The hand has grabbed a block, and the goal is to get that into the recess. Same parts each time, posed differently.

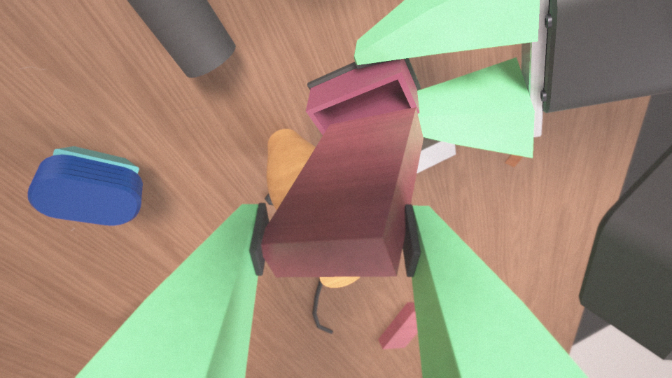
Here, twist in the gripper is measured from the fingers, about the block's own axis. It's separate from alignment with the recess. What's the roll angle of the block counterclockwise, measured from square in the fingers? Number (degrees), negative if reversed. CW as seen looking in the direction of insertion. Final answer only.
20.6
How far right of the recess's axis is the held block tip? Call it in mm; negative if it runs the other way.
6.3
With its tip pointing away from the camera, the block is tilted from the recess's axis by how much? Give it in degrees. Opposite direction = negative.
10.7
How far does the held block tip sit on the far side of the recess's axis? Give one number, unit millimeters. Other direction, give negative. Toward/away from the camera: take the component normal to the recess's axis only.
-2.0
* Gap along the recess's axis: 15.6 mm

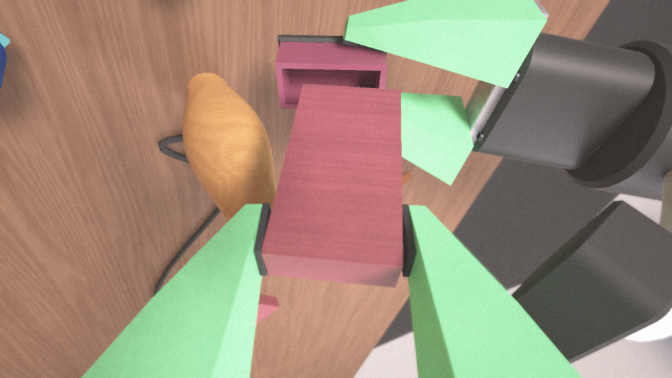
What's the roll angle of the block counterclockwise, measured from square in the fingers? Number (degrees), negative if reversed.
0.4
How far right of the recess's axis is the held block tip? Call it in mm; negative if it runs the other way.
8.7
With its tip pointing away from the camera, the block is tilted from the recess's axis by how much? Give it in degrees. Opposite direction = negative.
-5.4
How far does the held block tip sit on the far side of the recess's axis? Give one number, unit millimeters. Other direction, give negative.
-4.1
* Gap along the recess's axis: 15.1 mm

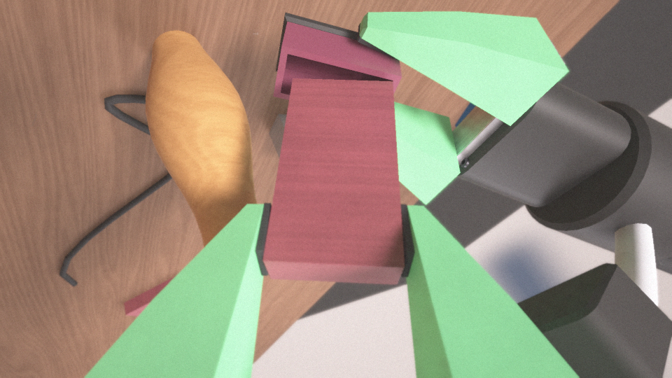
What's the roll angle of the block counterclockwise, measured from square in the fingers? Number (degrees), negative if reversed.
0.2
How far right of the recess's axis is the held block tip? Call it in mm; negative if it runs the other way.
2.7
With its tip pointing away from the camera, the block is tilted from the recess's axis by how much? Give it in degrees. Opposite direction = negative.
-6.4
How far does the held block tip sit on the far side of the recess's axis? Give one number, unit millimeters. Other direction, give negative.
0.8
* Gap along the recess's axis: 3.3 mm

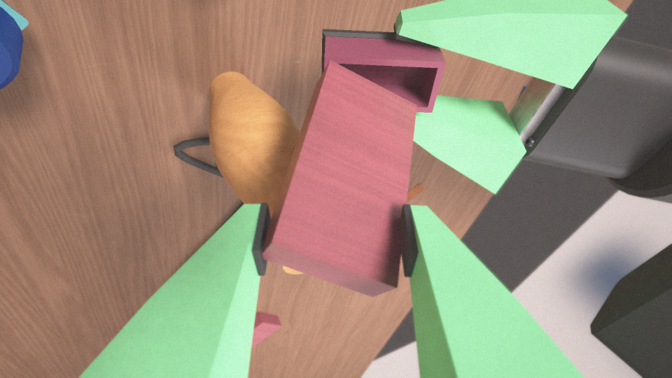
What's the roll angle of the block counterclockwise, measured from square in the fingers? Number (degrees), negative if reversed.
-24.6
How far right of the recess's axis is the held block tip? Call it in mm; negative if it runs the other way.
-6.5
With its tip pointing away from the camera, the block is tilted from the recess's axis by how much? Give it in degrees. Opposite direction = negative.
-9.6
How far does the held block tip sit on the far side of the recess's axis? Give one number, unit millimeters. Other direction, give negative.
-1.5
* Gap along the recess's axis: 7.0 mm
